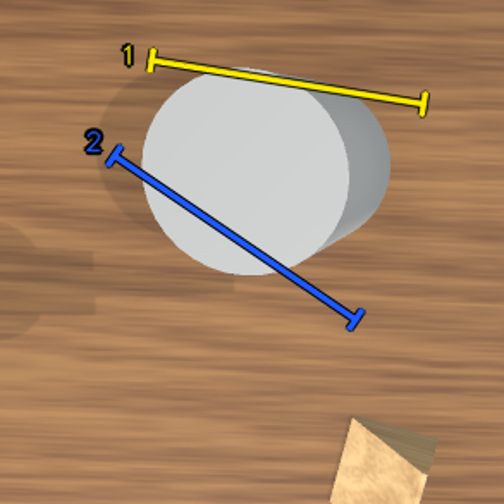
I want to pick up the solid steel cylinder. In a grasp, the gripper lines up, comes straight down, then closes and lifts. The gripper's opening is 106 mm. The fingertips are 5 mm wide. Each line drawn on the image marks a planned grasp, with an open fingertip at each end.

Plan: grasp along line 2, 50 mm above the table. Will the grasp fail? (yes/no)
yes
